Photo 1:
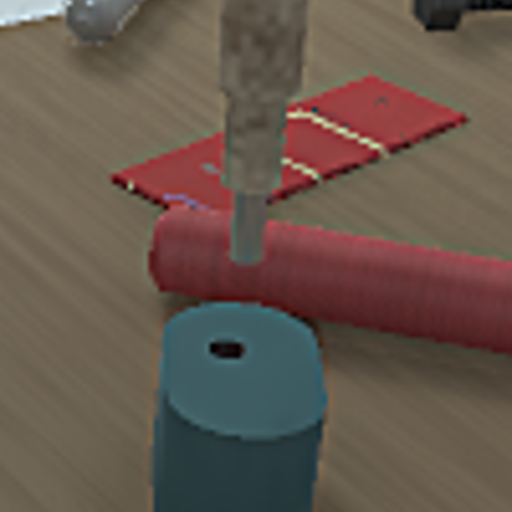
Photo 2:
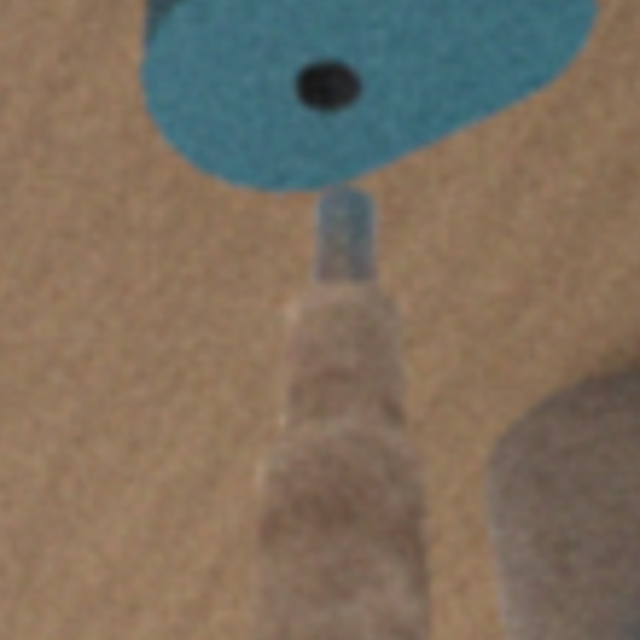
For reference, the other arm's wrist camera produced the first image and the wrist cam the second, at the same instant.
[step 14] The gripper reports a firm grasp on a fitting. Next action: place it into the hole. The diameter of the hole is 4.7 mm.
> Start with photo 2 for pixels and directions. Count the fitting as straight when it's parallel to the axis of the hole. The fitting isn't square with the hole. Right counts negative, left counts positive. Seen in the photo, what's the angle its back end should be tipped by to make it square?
-1.9°
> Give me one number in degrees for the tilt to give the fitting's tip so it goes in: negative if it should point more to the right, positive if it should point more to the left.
+1.9°
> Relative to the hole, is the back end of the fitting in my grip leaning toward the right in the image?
No
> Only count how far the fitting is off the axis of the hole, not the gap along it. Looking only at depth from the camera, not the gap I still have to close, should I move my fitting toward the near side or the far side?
Toward the far side.
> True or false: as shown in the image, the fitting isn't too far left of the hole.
True
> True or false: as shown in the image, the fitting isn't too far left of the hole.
True
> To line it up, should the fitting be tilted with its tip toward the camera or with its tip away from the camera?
Tilt it 2.6° with its tip away from the camera.
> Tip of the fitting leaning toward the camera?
Yes
